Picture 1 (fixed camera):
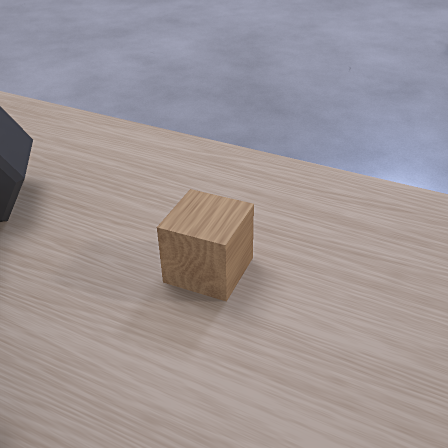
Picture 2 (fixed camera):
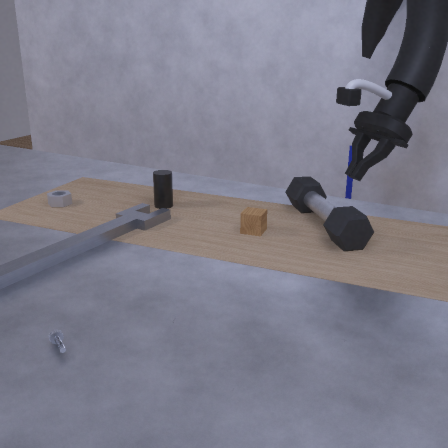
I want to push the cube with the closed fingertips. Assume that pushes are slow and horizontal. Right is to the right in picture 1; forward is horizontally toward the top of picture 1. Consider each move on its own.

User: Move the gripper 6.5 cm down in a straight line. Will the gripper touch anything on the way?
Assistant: Yes.

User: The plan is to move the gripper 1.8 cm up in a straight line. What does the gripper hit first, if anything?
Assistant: Nothing

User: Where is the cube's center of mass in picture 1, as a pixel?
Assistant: (207, 243)
